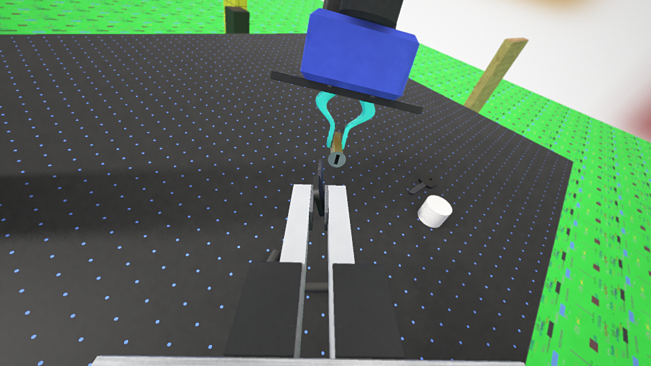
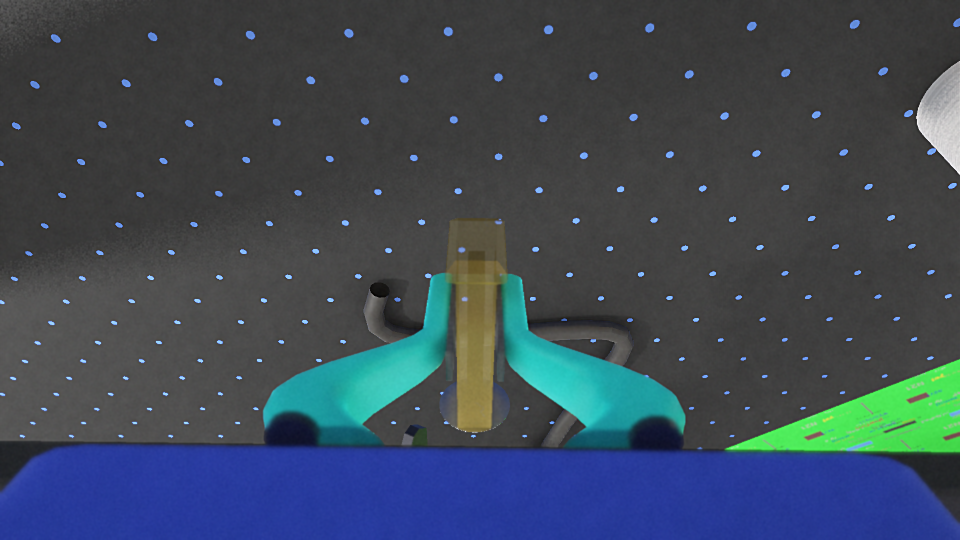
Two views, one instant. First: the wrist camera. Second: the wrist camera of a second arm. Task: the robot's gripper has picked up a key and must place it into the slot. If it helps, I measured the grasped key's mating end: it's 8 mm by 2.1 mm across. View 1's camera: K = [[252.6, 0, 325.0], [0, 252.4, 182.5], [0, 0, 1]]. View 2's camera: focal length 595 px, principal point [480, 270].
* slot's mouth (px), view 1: [336, 159]
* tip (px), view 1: [320, 160]
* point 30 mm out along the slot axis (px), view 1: [338, 180]
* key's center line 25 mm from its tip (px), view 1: [320, 178]
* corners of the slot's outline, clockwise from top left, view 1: [336, 154], [340, 155], [337, 164], [333, 163]
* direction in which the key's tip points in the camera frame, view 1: [0.00, -0.56, 0.83]
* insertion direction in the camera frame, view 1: [0.00, -0.56, 0.83]
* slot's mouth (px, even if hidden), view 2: [474, 403]
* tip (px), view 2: [411, 430]
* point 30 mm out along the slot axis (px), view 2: [473, 491]
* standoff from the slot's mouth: 8.0 mm
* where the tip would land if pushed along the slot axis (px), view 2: [409, 404]
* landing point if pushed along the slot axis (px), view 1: [321, 155]
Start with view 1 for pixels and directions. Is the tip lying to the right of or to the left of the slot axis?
left
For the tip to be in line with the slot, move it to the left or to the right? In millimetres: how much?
12.3 mm right
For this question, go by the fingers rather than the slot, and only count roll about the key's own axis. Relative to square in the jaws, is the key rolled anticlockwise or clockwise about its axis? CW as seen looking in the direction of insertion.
anticlockwise
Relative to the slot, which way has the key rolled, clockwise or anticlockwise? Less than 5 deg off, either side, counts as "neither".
anticlockwise
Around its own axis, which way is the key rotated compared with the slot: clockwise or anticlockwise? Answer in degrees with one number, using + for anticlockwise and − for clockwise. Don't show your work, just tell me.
25
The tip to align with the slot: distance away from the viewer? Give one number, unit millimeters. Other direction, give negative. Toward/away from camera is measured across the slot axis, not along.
3.8
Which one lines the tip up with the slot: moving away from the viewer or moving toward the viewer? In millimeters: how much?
3.8 mm away
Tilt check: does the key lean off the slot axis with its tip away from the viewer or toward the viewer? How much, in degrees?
0 deg
